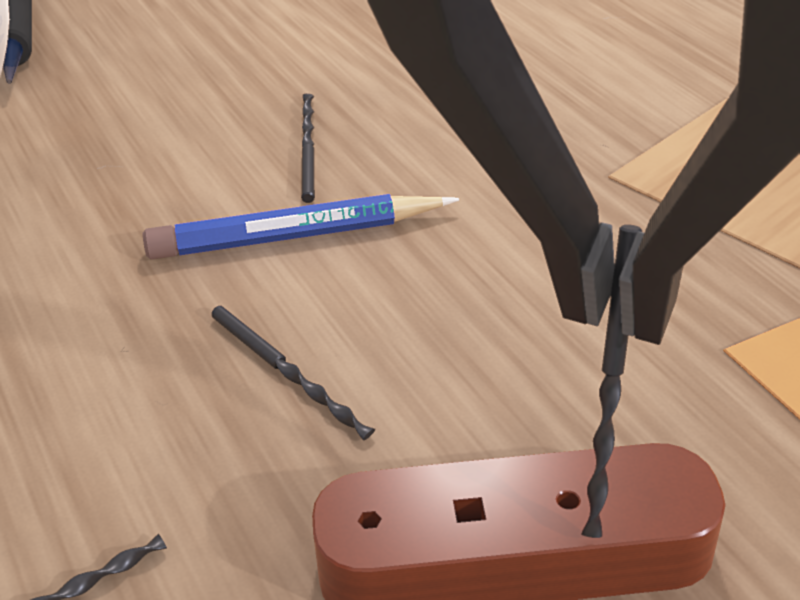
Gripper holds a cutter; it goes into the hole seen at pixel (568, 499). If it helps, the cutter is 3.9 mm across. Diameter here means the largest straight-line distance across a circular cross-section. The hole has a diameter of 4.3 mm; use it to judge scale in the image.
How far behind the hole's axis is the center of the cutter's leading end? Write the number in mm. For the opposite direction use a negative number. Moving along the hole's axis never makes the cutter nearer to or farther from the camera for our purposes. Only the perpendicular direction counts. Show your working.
Lower end at (591, 535), hole at (568, 499)
Gap along the axis ≈ 1.8 mm
Pushed straight in, it lands at (590, 541)
Its miss has a component of 38.2 px toward the viewer
Scale that way ≈ 4.17 px/mm
Offset = 38.2 / 4.17 = 9.2 mm
So: -9.2
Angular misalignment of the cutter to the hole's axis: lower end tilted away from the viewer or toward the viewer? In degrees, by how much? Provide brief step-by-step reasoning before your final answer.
Lower end at (591, 535)
50 mm back along its center line: (624, 275)
If it were straight, that would be at (616, 330)
The difference has a component of 71.1 px away from the viewer
At about 3.93 px/mm, that's 71.1 / 3.93 = 18.1 mm
Its back end leans asin(18.1 / 50) = 21° that way, so its lower end points toward the viewer
So: 21° toward
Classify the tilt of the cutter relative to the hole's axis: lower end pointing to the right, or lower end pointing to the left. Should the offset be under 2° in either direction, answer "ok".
ok
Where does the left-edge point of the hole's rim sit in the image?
(557, 498)
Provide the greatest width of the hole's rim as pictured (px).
23
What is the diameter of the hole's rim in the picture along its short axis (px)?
17
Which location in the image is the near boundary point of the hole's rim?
(567, 508)
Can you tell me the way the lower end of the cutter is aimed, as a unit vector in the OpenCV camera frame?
[-0.06, 0.94, 0.33]
